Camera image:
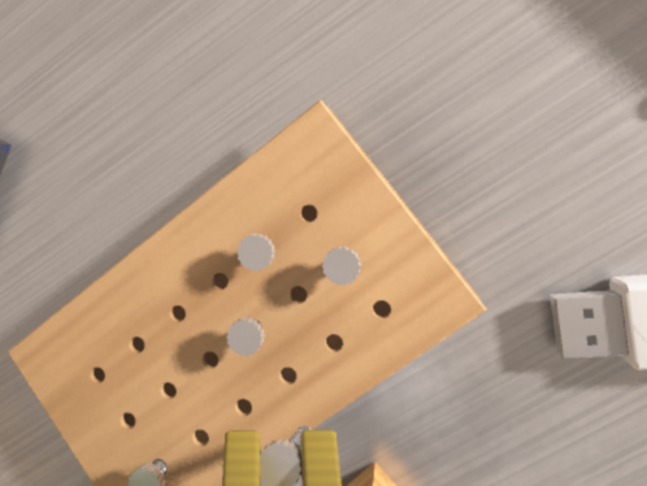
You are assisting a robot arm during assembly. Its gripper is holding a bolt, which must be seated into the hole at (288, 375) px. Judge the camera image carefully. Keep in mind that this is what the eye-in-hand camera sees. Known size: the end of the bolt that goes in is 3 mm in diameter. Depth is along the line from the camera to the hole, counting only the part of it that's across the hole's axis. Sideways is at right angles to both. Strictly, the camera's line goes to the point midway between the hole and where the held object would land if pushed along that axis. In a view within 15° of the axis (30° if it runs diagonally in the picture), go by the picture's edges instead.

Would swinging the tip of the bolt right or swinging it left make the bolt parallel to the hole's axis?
left

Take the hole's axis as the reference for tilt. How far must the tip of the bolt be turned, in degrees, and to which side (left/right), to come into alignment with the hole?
6 degrees, left

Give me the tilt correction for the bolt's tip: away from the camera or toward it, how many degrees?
Toward the camera, 6°

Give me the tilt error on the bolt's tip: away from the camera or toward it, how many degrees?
Away from the camera, 6°

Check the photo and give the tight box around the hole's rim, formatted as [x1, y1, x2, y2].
[279, 366, 297, 384]

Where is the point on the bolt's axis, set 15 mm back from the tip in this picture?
(287, 456)

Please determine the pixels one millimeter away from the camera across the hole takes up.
4.7

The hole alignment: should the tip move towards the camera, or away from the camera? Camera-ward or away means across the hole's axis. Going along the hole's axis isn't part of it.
towards

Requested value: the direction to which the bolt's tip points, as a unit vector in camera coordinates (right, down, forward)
[0.28, 0.14, 0.95]

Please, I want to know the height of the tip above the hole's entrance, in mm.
8.8

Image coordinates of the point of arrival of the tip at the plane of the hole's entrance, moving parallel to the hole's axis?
(311, 415)
